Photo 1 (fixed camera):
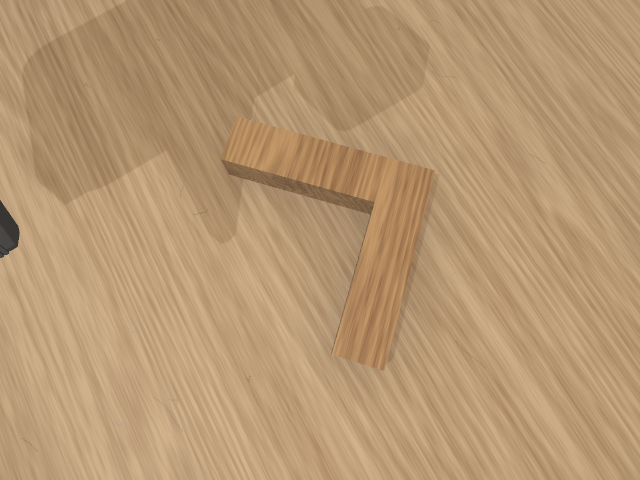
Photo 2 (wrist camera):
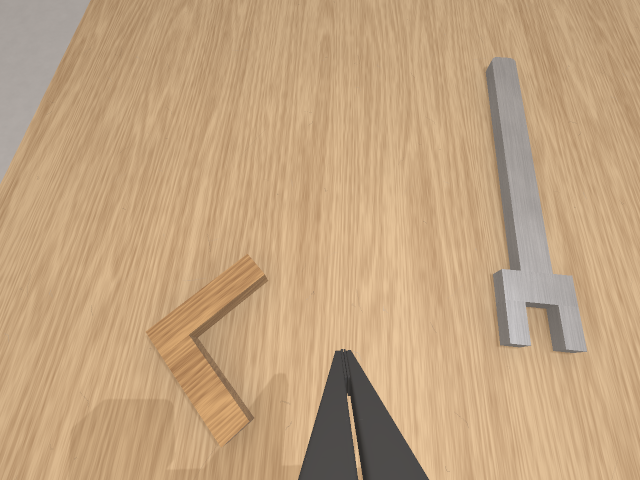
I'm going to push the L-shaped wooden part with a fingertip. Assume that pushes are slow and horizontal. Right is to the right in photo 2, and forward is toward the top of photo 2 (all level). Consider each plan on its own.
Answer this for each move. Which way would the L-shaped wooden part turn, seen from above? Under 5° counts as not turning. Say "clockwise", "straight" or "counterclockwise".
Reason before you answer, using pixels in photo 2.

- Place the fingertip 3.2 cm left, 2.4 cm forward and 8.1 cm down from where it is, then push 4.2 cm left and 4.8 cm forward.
Center of mass: (209, 339)
Path: (285, 326) to (230, 258)
Looking along the push, its line passes 4.3 cm right of the center of mass.
Pushing on the right turns it counterclockwise.
Answer: counterclockwise

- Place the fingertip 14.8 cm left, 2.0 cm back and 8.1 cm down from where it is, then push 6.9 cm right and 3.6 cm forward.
Center of mass: (209, 339)
Path: (94, 398) to (214, 337)
Looking along the push, its line passes 0.1 cm right of the center of mass.
That leaves almost no lever to turn it.
Answer: straight

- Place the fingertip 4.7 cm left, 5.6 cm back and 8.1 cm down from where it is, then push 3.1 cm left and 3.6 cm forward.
Center of mass: (209, 339)
Path: (254, 469) to (208, 399)
Looking along the push, its line passes 2.0 cm left of the center of mass.
Pushing on the left turns it clockwise.
Answer: clockwise

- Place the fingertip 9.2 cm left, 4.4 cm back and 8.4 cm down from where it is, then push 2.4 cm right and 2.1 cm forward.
Center of mass: (209, 339)
Path: (181, 443) to (225, 404)
Looking along the push, its line passes 3.9 cm right of the center of mass.
Pushing on the right turns it counterclockwise.
Answer: counterclockwise

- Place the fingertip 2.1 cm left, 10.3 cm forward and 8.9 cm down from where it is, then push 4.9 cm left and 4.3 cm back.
Center of mass: (209, 339)
Path: (305, 223) to (236, 277)
Looking along the push, its line passes 2.5 cm right of the center of mass.
Pushing on the right turns it counterclockwise.
Answer: counterclockwise
